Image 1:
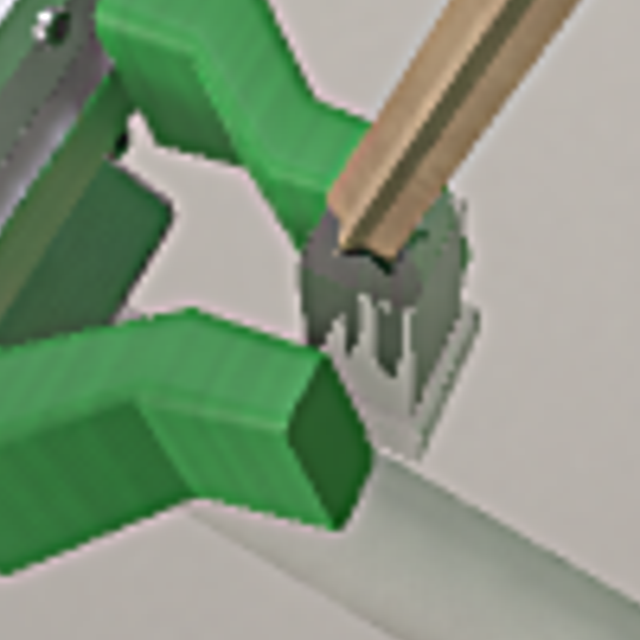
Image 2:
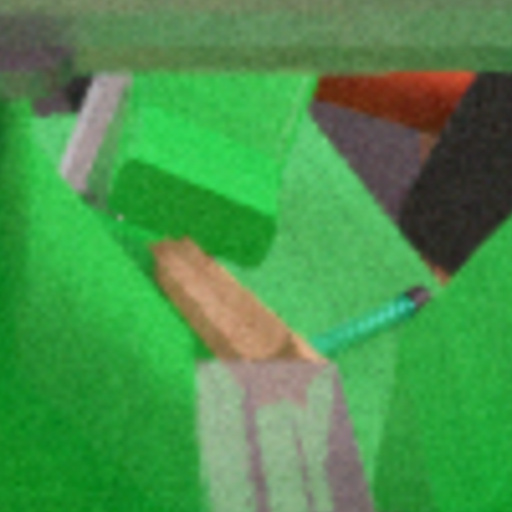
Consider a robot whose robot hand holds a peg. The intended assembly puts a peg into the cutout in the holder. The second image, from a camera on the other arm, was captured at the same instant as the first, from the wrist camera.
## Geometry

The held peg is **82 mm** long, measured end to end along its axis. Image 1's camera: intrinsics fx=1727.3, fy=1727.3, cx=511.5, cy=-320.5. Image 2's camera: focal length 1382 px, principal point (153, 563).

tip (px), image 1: (366, 219)
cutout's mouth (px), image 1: (382, 231)
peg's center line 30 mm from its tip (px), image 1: (475, 60)
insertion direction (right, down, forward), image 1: [-0.04, 0.69, 0.72]
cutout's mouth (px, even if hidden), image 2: (262, 418)
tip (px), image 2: (285, 375)
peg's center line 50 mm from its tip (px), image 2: (204, 288)
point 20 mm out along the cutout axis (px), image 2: (245, 315)
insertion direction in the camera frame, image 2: [0.03, 0.61, -0.79]
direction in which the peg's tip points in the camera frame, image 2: [0.12, 0.35, -0.93]
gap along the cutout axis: 8 mm
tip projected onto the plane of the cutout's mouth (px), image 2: (294, 418)
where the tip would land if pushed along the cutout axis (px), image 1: (368, 258)
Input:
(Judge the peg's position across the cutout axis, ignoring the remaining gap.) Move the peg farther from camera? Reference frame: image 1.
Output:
Yes
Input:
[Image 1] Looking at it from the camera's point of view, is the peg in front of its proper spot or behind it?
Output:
front
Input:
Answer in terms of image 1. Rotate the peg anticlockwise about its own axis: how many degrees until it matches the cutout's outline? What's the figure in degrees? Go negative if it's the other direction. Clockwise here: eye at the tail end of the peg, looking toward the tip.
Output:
-23
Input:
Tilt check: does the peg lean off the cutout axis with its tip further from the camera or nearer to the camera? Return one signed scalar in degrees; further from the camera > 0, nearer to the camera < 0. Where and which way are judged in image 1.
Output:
3
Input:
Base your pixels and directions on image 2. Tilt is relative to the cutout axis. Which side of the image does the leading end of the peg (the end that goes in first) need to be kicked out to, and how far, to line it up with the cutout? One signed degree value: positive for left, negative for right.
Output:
9°
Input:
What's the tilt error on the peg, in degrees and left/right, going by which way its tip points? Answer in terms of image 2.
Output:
9° right
